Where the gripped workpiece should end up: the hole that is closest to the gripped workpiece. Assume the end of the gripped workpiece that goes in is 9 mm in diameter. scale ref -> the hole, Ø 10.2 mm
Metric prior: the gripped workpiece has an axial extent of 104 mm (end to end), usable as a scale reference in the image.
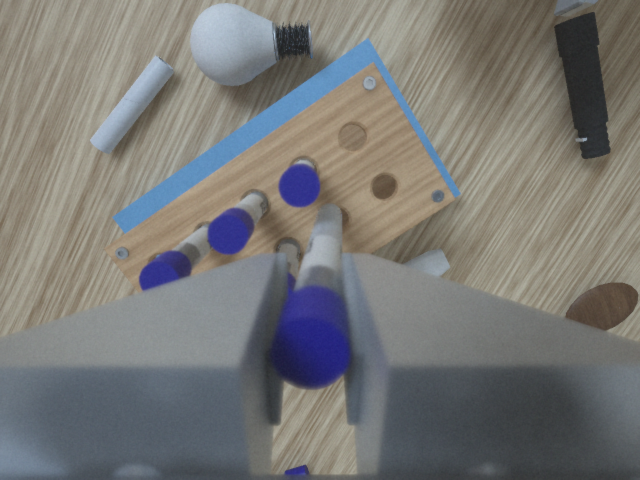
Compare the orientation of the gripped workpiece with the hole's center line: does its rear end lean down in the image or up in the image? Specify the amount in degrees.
1 degree down
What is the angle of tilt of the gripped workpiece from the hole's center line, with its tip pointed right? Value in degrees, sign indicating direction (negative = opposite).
4
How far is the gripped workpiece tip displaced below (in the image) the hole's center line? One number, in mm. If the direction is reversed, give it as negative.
-4.4
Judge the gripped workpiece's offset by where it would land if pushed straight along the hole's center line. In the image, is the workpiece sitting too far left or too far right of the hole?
Left
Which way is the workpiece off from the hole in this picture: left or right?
left
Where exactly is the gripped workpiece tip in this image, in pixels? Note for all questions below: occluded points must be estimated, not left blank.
[329, 215]
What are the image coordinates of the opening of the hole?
[336, 220]
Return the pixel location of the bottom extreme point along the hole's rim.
[336, 233]
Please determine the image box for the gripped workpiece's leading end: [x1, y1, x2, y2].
[318, 204, 340, 226]
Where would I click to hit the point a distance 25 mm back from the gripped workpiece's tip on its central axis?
[327, 230]
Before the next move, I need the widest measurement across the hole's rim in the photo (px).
26
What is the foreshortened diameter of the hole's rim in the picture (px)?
25
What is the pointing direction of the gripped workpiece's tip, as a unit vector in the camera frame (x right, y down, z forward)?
[0.05, -0.24, 0.97]
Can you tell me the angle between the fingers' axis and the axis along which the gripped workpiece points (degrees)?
17
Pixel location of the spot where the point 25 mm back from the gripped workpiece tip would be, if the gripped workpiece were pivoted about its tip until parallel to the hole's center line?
[332, 228]
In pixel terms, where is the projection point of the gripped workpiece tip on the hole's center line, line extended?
[338, 227]
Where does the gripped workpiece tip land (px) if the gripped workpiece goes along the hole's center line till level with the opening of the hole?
[328, 209]
